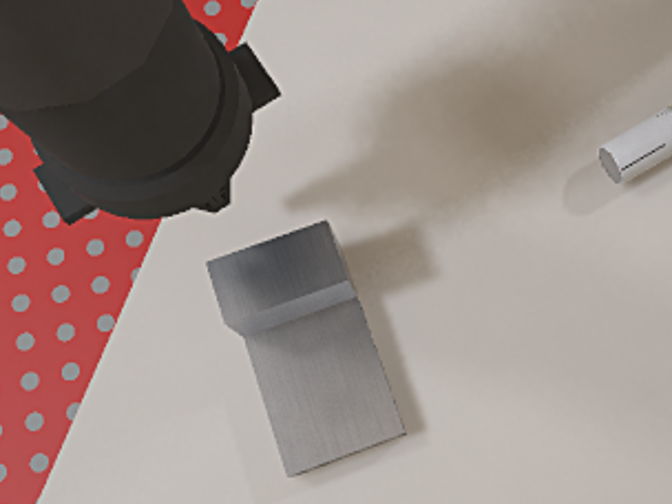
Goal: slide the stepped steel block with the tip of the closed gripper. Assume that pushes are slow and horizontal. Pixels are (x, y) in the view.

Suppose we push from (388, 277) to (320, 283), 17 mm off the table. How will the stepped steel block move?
It slides, and turns counterclockwise by about 20° (seen from above).
